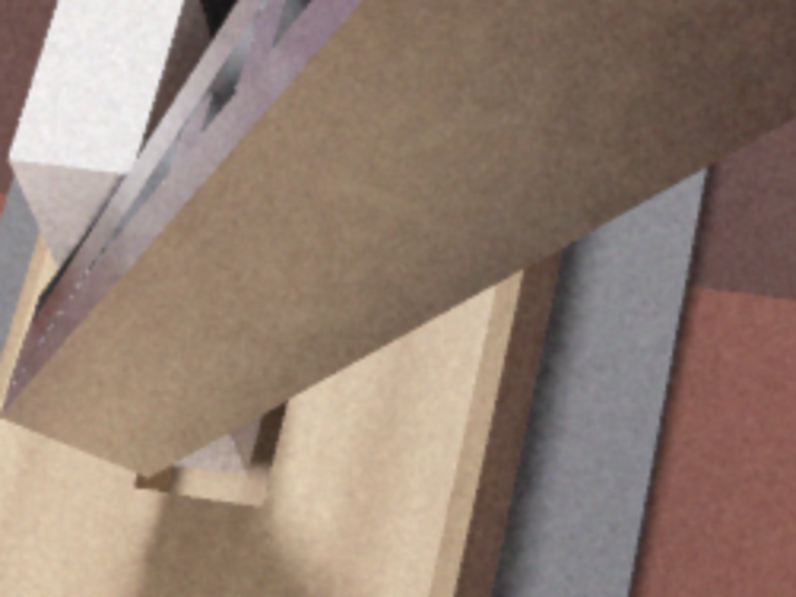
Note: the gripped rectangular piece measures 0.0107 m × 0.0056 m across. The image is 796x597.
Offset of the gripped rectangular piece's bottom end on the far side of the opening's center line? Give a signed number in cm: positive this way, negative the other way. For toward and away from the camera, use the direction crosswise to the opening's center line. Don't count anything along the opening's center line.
-0.10
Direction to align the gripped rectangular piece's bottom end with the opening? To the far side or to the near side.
Far side
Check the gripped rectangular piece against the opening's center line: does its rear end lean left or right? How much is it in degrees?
Left, 3°
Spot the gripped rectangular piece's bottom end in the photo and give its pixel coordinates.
(219, 378)
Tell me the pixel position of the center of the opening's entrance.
(222, 399)
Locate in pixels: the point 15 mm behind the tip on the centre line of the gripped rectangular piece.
(162, 228)
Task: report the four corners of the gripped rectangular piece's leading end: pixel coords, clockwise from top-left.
(193, 285), (293, 298), (246, 474), (143, 460)
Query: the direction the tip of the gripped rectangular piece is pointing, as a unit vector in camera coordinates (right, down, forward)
[0.10, 0.43, 0.90]
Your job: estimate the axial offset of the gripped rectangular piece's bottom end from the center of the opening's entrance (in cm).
0.39 cm
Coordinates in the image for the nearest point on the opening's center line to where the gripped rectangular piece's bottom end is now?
(213, 362)
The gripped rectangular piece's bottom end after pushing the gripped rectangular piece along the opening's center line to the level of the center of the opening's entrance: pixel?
(228, 414)
